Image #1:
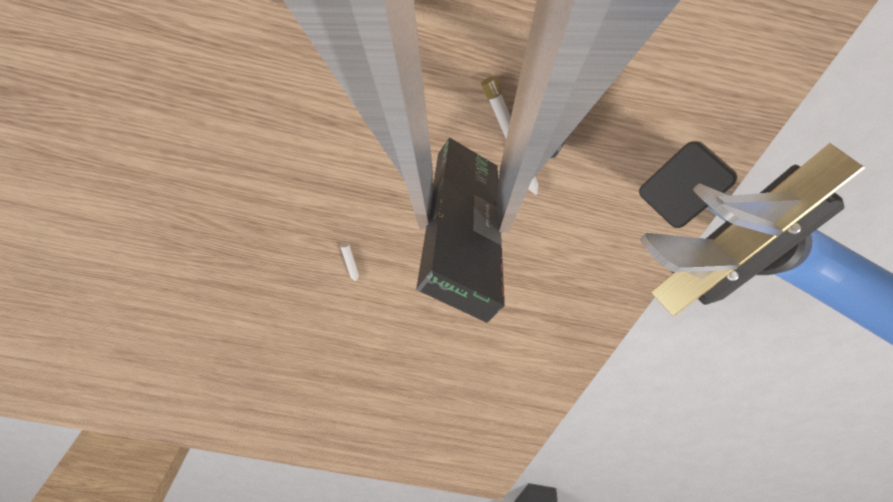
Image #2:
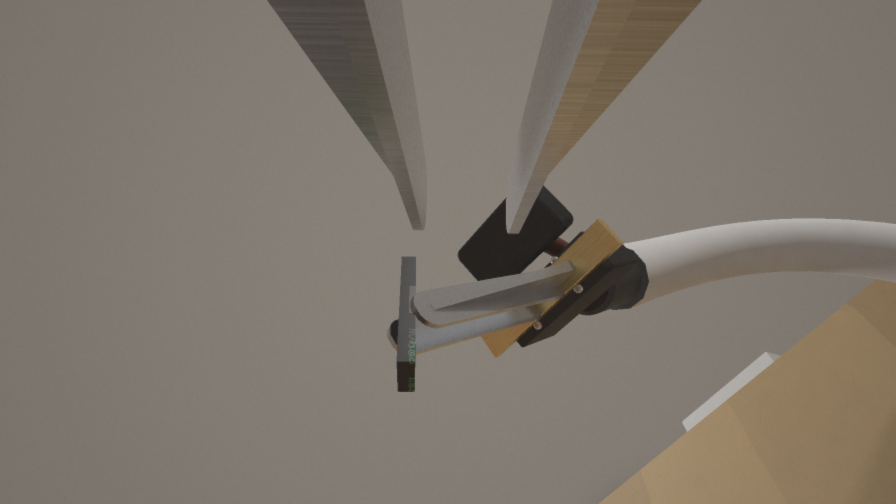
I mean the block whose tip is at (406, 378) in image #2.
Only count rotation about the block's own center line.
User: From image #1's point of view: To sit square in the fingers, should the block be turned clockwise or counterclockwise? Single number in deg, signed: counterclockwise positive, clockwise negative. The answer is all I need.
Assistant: 31
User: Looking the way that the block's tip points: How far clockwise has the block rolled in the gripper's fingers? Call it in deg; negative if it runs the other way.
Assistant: 31
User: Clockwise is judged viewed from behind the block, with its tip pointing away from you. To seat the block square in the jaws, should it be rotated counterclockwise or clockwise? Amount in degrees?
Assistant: 31 deg counterclockwise
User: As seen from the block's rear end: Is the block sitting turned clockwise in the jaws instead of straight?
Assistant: Yes
